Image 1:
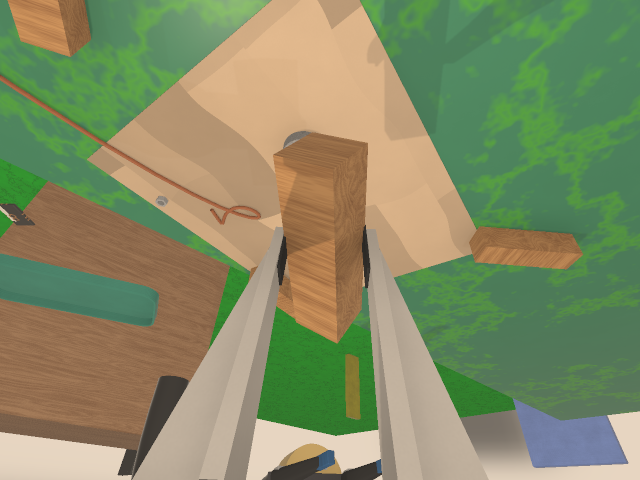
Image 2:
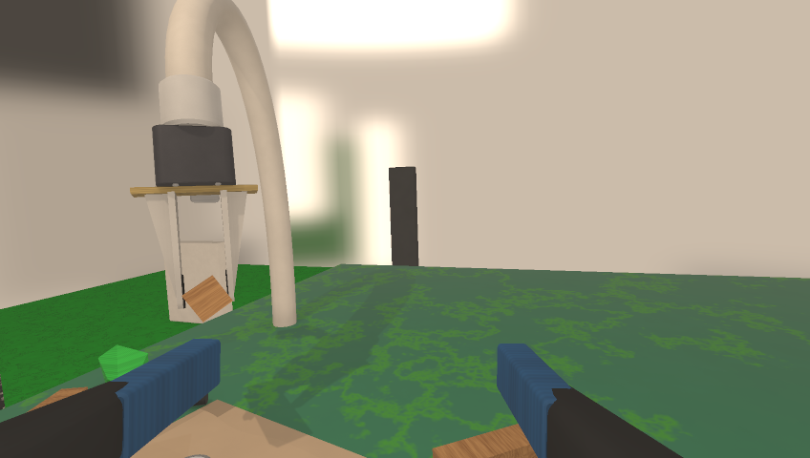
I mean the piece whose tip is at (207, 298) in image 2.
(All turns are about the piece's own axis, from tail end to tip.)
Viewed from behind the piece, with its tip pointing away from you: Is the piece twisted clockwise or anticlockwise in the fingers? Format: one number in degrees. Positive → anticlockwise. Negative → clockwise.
-31

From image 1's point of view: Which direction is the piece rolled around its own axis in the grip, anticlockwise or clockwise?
clockwise

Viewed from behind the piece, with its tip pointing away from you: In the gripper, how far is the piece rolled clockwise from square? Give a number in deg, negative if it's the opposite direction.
31

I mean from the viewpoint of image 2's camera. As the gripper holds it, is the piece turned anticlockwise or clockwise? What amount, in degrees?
anticlockwise, 31 deg
